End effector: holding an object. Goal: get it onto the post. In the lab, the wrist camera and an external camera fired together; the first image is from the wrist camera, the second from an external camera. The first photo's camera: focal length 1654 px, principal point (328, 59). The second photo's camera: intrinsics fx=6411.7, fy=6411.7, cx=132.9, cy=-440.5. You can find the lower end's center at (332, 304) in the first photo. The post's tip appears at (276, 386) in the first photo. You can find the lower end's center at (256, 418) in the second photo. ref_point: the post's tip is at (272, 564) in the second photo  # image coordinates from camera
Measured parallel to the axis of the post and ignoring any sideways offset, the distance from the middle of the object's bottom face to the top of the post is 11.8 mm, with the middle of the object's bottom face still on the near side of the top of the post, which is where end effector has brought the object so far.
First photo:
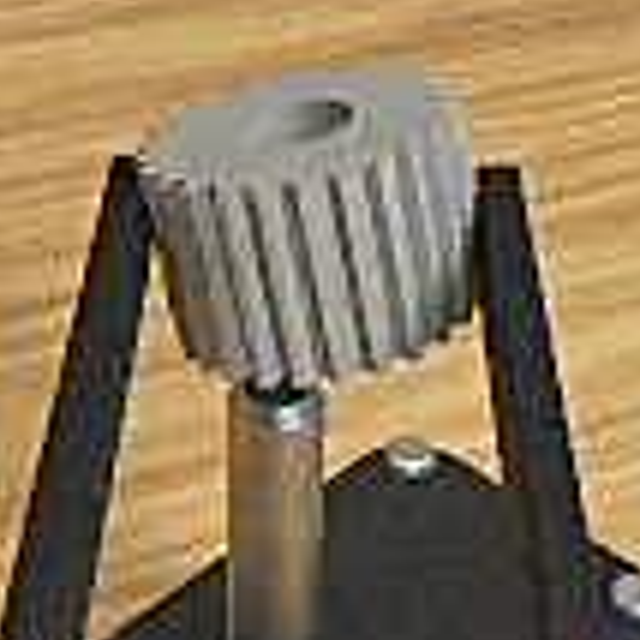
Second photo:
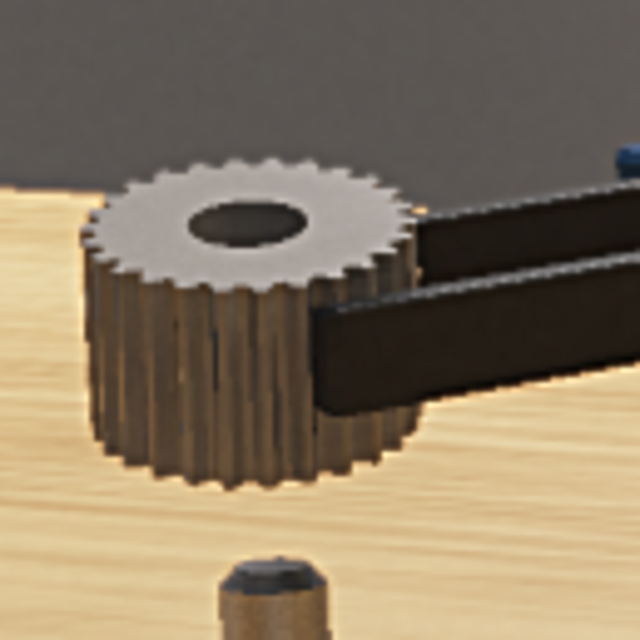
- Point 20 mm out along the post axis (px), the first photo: (278, 212)
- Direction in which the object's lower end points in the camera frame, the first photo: [0.18, 0.93, 0.33]
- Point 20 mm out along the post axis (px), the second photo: (260, 337)
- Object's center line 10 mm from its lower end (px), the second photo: (251, 314)
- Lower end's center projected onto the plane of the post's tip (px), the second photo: (263, 551)
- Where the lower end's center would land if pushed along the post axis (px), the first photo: (329, 405)
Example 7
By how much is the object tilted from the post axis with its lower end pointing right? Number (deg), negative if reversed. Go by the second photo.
0
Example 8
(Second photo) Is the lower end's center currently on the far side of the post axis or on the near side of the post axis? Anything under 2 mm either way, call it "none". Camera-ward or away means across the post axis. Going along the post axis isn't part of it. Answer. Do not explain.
Far side
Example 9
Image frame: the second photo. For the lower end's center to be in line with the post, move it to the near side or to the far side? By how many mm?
6 mm to the near side
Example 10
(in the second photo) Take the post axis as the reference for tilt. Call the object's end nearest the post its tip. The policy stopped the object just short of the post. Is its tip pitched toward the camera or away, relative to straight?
Its tip is pitched away from the camera.
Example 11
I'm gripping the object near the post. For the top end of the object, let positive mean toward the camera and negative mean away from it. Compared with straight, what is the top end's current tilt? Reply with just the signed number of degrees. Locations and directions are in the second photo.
14
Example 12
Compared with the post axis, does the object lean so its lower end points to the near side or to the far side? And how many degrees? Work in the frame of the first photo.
8° to the near side
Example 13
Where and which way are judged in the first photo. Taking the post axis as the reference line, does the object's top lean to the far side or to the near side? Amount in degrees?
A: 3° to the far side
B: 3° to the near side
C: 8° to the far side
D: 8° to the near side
C
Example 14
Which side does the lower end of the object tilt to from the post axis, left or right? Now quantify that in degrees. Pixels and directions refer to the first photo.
12° right
